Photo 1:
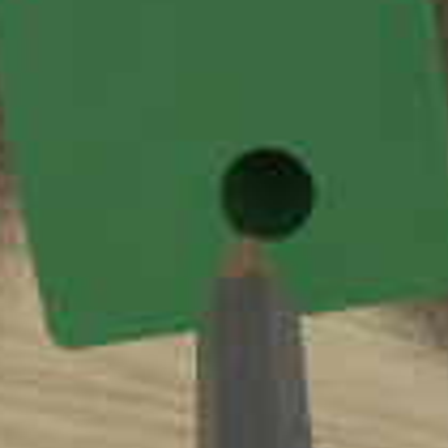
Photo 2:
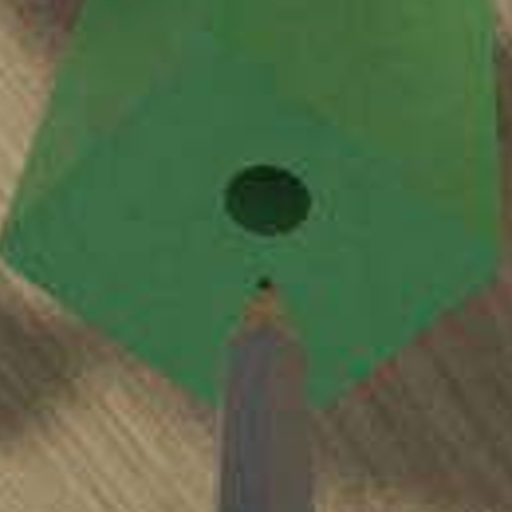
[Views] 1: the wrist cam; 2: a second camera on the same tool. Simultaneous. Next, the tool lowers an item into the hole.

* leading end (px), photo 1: (243,226)
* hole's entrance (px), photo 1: (267,194)
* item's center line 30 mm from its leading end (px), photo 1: (250,374)
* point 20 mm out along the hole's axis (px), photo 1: (249,239)
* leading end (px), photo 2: (264,280)
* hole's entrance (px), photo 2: (267,201)
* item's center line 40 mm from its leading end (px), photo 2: (262,476)
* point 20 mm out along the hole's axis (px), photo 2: (250,309)
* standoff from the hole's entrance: 13.9 mm
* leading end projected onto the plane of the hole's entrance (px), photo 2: (275,207)
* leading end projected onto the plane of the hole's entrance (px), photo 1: (255,196)

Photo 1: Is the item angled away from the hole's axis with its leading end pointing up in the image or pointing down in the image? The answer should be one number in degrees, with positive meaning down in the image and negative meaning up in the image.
-12

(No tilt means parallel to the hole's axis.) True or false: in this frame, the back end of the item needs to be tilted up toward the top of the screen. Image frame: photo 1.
True

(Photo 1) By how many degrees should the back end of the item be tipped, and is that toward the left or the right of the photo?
6°, toward the left.

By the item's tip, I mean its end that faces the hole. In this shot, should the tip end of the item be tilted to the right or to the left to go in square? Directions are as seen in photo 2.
It should be tilted to the right.

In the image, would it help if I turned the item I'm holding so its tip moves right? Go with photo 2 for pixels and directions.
Yes

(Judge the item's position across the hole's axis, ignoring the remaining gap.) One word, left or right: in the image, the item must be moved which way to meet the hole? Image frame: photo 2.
left
